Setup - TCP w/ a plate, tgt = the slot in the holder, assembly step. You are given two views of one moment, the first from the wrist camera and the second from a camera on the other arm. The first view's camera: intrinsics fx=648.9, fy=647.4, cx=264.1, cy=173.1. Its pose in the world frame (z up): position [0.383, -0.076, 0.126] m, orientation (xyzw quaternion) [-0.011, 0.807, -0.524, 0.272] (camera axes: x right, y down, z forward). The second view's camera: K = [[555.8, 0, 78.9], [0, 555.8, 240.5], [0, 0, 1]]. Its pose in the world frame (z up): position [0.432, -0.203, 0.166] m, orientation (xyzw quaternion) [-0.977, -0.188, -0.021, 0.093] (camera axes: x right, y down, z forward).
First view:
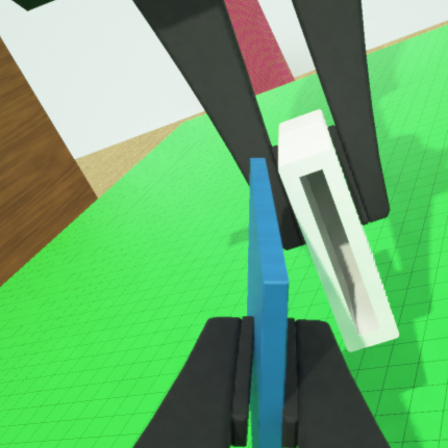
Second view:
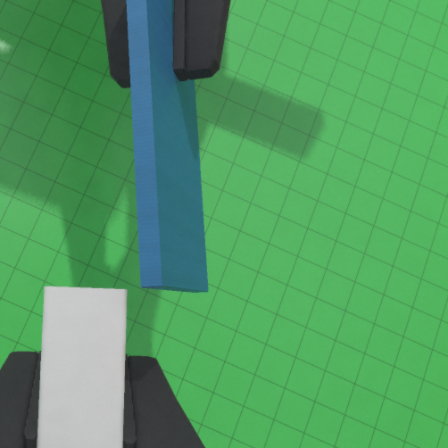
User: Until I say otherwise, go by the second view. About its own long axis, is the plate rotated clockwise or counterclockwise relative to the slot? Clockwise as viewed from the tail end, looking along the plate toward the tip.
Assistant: Clockwise
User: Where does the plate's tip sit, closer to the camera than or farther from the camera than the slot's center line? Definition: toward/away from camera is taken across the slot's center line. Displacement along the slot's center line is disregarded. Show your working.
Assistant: The second view: tip at (180, 290), slot at (85, 293)
The first view: tip at (255, 242), slot at (341, 255)
Let g be the gap along the axis, d the offset away from the second view's camera, and s the offset to the right in the second view
s ≈ 17.1 mm
In the second view it looks 1.1 mm out along the axis: 1.0 g - 0.03 d = 1.1
In the first view it looks -6.3 mm out along the axis: 0.42 g + 0.91 d + 0.04 s = -6.3
Solving: g = 0.9 mm, d = -8.1 mm
Answer: Closer
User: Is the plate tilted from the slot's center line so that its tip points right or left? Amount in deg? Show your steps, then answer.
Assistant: Tip at (180, 290)
50 mm back along its center line: (164, 17)
If it were straight, that would be at (184, 17)
The difference has a component of 20.6 px left
At about 5.5 px/mm, that's 20.6 / 5.5 = 3.7 mm
Its tail end leans asin(3.7 / 50) = 4° that way, so its tip points right
Answer: 4° right
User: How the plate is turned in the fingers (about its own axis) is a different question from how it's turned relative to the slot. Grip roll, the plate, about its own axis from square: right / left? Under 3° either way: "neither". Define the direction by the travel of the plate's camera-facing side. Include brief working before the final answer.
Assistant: Across its tip, its midline runs from (171, 290) to (189, 290)
Square in the fingers, that would run from (171, 290) to (189, 290)
So it's rolled about 0°
Answer: neither
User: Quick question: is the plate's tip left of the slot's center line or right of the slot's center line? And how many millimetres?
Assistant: 17.1 mm right
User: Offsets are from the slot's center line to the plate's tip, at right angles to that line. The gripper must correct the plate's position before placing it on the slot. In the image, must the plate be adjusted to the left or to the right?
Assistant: To the left
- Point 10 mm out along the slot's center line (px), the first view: (345, 275)
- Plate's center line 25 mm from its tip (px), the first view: (260, 294)
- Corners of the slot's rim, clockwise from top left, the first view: (298, 177), (322, 168), (380, 328), (358, 335)
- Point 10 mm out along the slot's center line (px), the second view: (87, 240)
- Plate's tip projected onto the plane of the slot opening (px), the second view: (180, 294)
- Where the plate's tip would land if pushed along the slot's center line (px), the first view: (255, 241)
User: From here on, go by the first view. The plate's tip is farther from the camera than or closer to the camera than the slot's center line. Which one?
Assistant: Closer
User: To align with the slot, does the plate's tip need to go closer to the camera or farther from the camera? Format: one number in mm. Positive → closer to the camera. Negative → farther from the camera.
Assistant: -4.6
